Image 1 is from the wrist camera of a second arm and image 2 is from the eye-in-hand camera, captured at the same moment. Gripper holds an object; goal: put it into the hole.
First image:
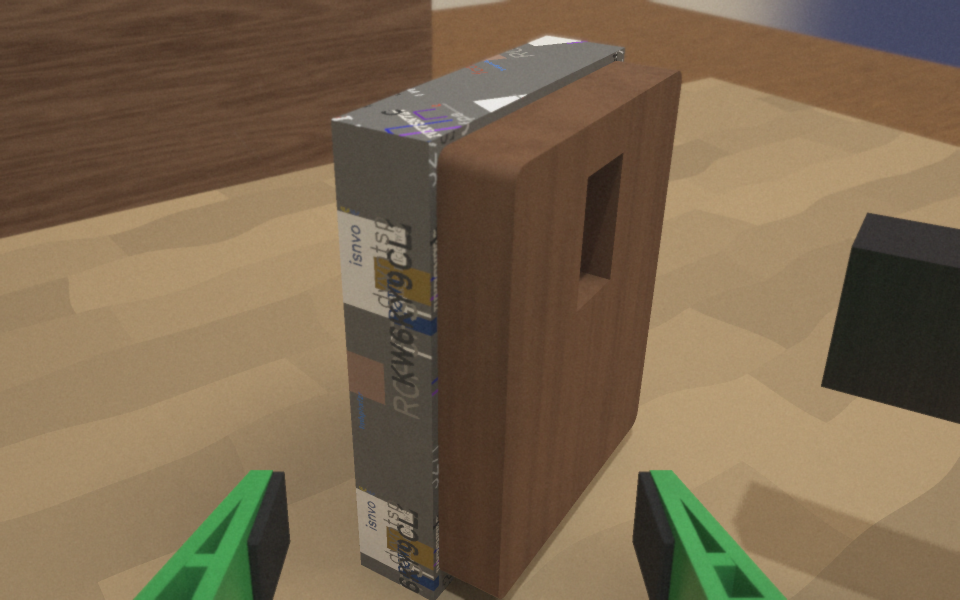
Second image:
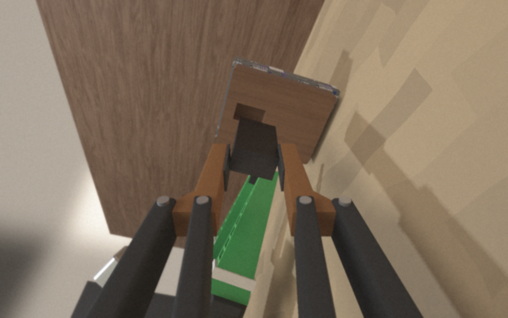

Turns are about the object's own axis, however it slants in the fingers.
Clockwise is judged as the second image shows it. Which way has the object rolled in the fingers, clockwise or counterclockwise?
Clockwise
